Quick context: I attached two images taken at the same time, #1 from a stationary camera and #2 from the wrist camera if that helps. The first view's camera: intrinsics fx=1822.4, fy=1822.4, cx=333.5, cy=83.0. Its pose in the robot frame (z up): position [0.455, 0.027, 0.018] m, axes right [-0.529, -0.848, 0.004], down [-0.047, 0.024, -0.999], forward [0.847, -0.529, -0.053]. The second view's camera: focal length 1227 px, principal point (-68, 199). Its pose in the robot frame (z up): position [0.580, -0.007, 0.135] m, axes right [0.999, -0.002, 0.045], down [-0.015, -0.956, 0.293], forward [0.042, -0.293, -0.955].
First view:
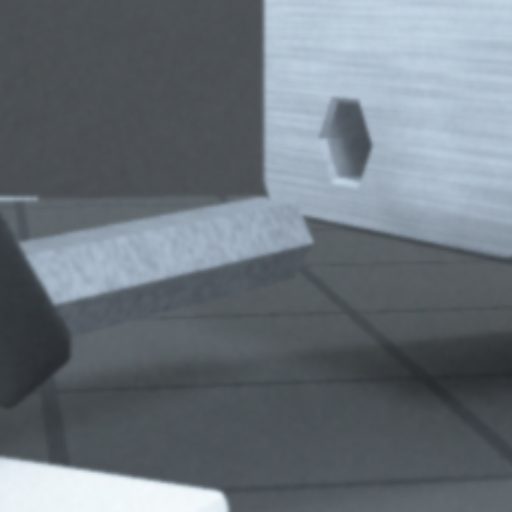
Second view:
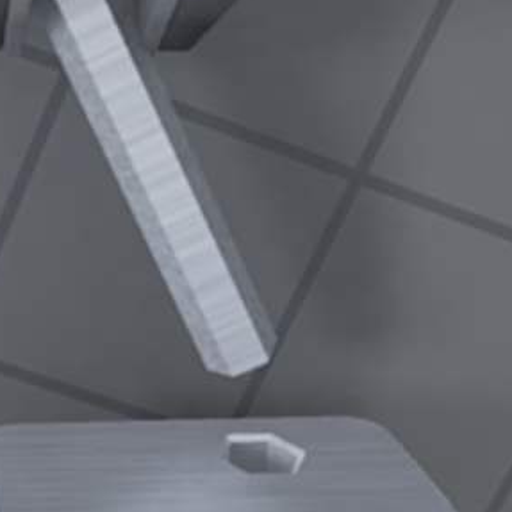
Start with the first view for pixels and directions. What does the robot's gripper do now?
Tilt the held workpiece's back end 4° up in the image and 26° away from the camera, pivoting on its leading end. Twist it 3° counterclockwise, as seen from its back end. Shift the held workpiece 10.0 mm up in the image and 1.7 mm towards the camera. Then push it straight in.
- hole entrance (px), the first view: (344, 141)
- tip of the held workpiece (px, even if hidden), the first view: (279, 237)
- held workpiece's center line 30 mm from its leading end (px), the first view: (106, 275)
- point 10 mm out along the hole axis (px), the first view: (267, 145)
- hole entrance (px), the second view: (259, 453)
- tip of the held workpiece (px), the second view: (244, 357)
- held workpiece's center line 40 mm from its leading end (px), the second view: (118, 86)
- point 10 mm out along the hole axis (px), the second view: (266, 379)
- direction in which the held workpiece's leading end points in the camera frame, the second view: [0.45, 0.85, 0.27]
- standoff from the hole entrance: 8.2 mm
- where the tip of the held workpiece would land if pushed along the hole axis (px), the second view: (239, 415)
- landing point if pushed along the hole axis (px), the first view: (342, 232)
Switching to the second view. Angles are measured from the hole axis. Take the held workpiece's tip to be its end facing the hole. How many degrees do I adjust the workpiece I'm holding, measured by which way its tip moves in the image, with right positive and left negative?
-25°
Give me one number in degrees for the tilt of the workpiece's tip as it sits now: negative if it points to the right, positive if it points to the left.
-25°
